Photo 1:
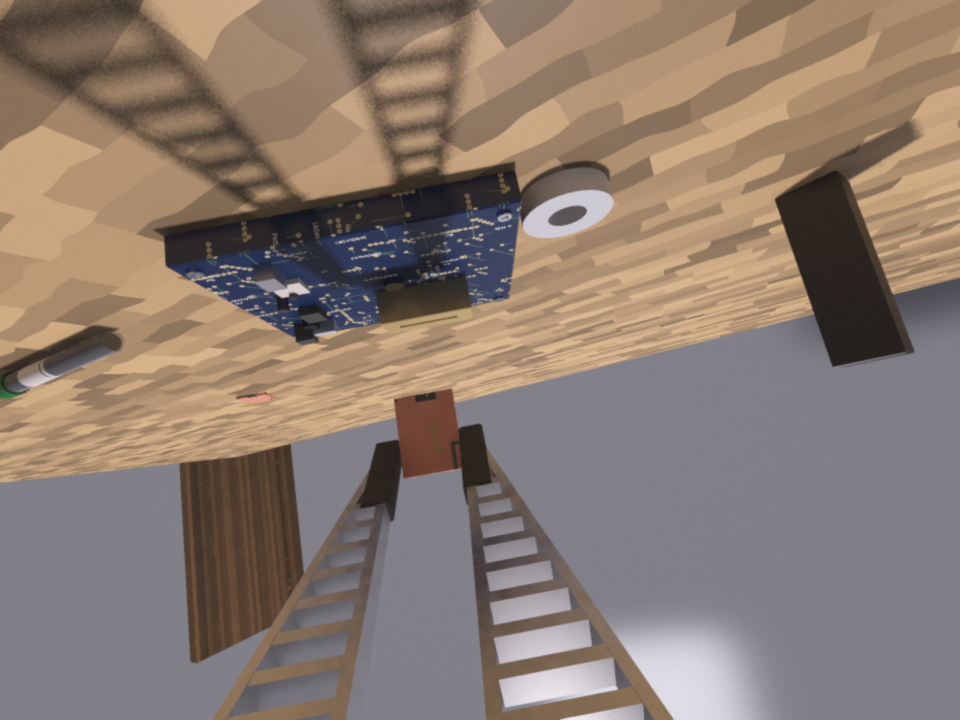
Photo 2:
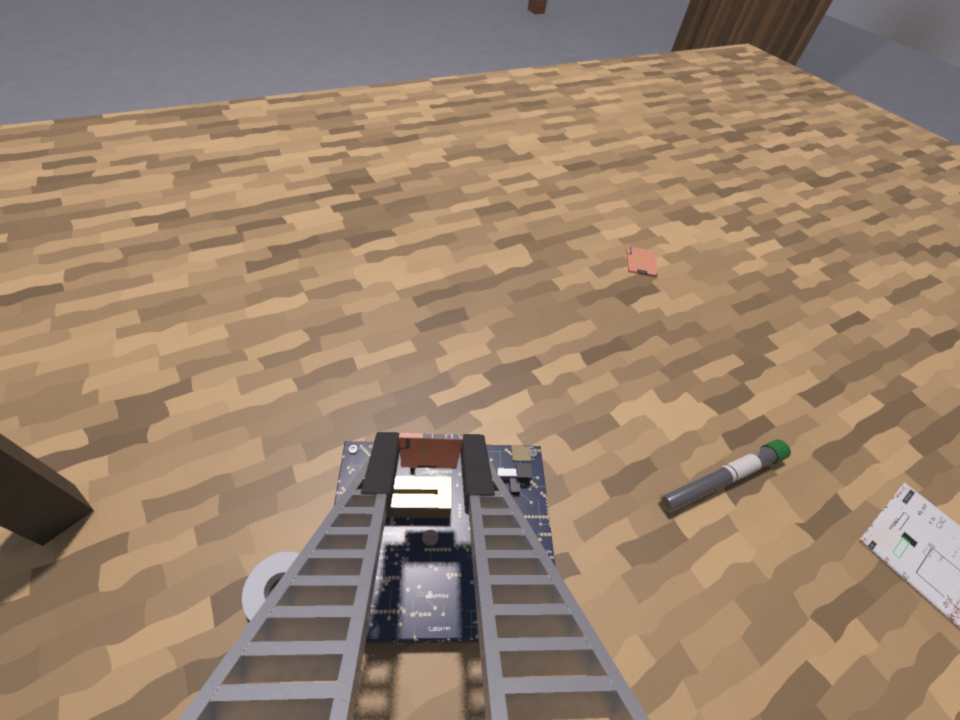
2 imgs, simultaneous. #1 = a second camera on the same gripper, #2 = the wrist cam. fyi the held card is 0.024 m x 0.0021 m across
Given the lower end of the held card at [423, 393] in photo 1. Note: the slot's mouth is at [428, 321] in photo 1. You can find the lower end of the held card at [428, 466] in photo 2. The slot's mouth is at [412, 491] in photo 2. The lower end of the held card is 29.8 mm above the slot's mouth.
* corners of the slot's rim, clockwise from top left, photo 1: [399, 326], [457, 315], [457, 317], [400, 328]
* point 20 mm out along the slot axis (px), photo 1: [436, 367]
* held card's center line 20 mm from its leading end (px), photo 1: [430, 442]
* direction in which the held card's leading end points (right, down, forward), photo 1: [-0.17, -0.95, 0.28]
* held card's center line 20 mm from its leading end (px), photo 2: [430, 448]
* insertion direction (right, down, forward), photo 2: [-0.10, 0.62, 0.78]
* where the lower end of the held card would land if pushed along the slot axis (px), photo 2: [427, 492]
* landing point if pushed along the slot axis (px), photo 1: [411, 324]
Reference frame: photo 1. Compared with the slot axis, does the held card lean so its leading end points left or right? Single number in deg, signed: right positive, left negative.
1
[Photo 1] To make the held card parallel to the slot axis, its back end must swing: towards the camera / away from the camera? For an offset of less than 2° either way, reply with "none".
away
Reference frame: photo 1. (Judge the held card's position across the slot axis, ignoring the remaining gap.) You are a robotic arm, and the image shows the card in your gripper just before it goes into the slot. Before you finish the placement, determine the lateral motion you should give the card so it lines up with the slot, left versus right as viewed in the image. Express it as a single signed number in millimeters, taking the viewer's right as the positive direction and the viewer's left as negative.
+7.2 mm
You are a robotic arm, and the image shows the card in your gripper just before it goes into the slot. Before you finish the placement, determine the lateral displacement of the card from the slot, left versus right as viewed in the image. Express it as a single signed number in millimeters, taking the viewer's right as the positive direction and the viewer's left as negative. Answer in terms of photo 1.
-7.2 mm
